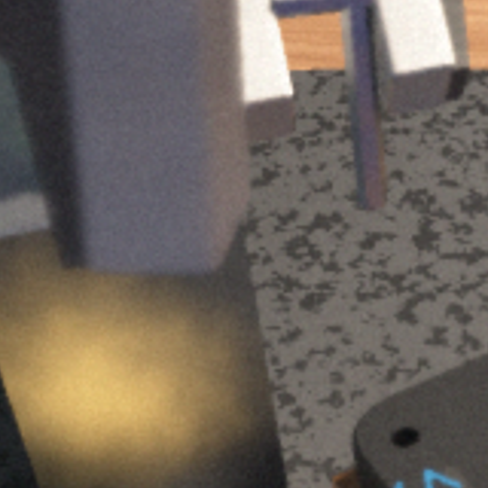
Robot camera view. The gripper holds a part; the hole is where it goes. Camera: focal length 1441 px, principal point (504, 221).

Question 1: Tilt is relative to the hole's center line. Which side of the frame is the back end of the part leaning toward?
Right

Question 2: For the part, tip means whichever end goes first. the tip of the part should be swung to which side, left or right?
right

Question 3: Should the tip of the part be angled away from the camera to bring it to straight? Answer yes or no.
yes

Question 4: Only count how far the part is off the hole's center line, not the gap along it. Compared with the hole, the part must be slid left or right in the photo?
Left

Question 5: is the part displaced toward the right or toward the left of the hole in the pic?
toward the right

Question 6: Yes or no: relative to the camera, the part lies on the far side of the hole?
Yes
